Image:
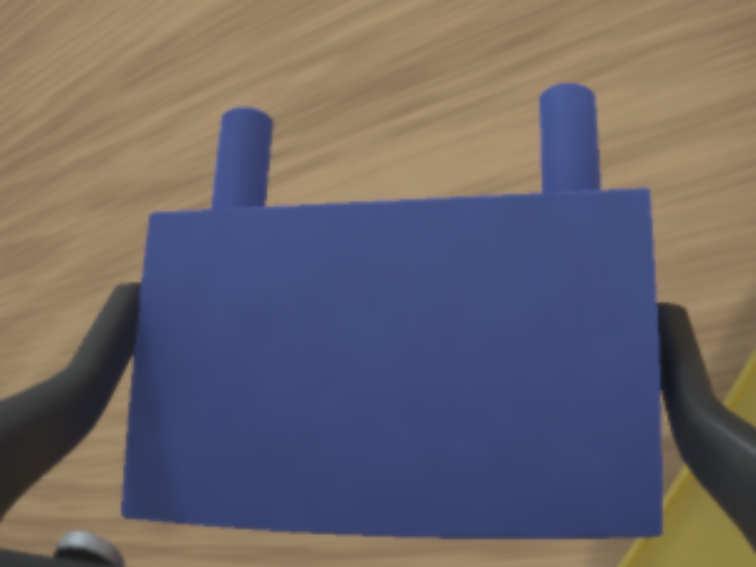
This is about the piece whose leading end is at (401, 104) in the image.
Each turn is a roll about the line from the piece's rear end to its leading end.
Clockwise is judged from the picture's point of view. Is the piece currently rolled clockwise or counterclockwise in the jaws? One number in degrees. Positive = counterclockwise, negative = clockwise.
10
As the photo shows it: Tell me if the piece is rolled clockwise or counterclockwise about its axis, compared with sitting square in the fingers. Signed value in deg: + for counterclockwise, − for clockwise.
10
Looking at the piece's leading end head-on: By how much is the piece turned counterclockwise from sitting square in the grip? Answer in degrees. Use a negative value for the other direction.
-10
